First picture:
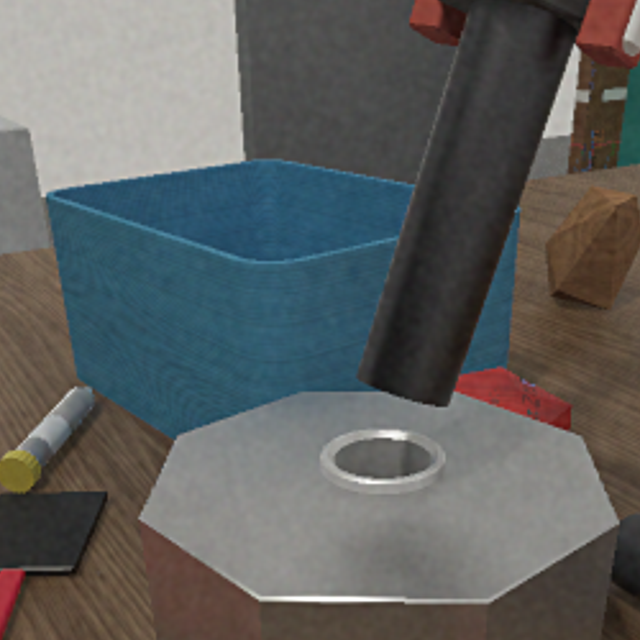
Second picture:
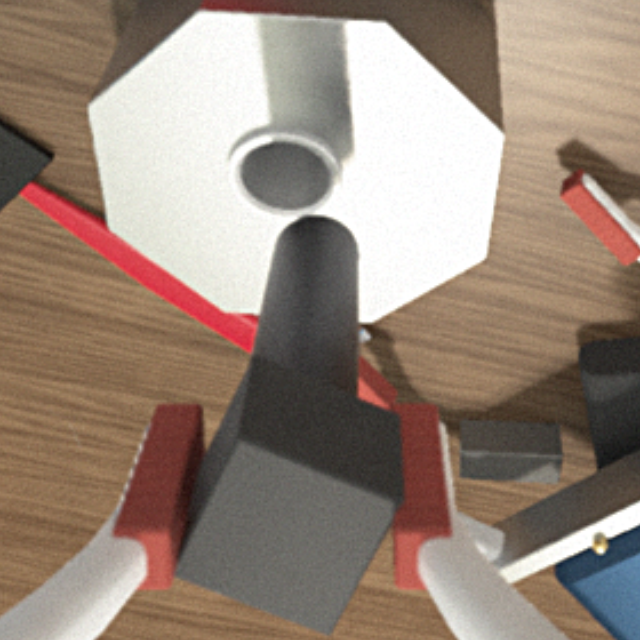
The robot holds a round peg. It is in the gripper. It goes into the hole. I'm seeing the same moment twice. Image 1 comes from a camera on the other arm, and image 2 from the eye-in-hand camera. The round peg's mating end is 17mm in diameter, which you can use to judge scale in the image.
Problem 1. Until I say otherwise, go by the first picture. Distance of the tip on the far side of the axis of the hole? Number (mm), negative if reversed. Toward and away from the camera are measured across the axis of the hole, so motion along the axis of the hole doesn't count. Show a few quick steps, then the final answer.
The first picture: tip at (402,390), hole at (382,453)
The second picture: tip at (316,254), hole at (284,180)
Let g be the gap along the axis, d the offset away from the first picture's camera, and s the offset to the right in the first picture
s ≈ 3.4 mm
In the first picture it looks 10.9 mm out along the axis: 0.9 g + 0.43 d = 10.9
In the second picture it looks 9.0 mm across the axis (right is positive): -0.81 d + 0.58 s = 9.0
Solving: g = 16.3 mm, d = -8.7 mm
So: -8.7
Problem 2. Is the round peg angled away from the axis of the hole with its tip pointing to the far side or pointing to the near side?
Near side
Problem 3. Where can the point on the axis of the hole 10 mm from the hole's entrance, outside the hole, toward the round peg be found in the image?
(383,404)
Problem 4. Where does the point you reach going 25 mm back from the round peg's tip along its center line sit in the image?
(449,245)
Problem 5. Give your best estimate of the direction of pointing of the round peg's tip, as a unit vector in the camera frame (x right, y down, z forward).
[-0.28, 0.90, 0.32]
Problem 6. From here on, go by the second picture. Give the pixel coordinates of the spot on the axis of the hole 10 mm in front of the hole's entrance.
(277,214)
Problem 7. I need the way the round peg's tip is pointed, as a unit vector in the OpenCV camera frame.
[0.00, -0.25, 0.97]
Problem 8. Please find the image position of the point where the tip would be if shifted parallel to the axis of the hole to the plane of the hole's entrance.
(325,197)
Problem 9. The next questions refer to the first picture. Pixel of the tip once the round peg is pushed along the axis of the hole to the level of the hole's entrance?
(400,474)
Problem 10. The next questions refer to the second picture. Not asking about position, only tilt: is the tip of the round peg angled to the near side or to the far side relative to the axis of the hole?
Far side
